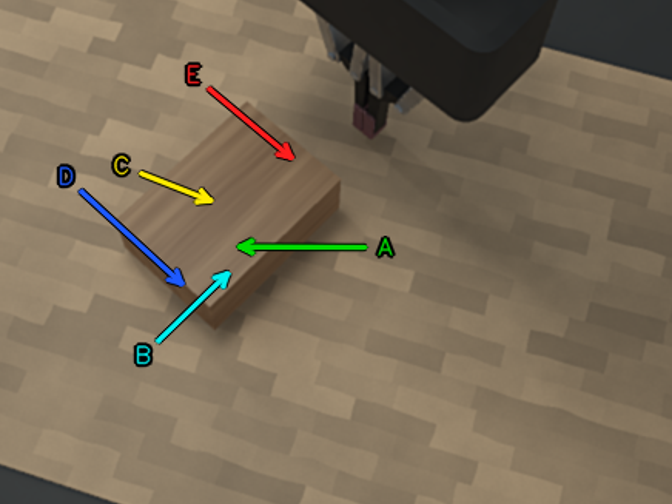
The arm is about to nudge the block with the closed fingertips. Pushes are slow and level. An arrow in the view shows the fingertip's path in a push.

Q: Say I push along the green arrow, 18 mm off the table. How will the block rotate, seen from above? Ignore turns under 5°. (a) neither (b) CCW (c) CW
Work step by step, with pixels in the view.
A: The push goes from [365, 247] to [240, 246].
In the view, it goes mostly left.
The center of mass is at [231, 213].
The push's line passes below the center of mass.
Pushing left, below the center of mass, turns it clockwise.
Answer: c
